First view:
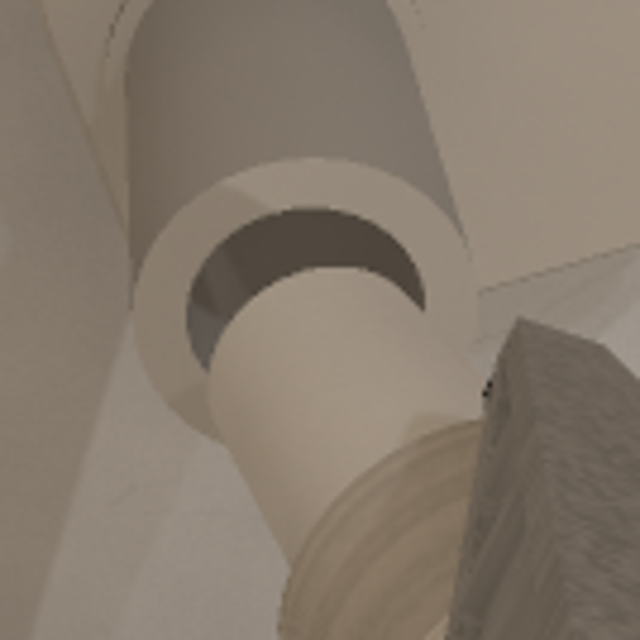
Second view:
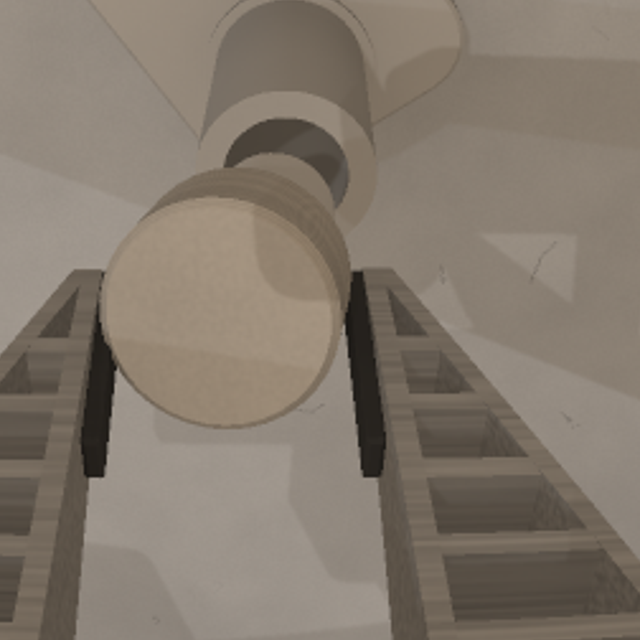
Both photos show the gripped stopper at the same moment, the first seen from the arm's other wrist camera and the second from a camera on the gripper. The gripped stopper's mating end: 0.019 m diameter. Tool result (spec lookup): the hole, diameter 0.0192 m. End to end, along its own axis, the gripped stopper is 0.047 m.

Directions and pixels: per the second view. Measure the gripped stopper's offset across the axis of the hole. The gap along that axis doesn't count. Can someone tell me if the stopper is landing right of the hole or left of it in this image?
It's landing left of it.
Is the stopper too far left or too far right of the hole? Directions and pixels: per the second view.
left
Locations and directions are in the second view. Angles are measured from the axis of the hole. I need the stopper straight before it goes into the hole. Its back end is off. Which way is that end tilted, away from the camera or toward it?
Toward the camera.
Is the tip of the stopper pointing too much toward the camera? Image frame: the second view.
No
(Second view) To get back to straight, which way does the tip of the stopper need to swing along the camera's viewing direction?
Toward the camera
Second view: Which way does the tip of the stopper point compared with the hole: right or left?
Right
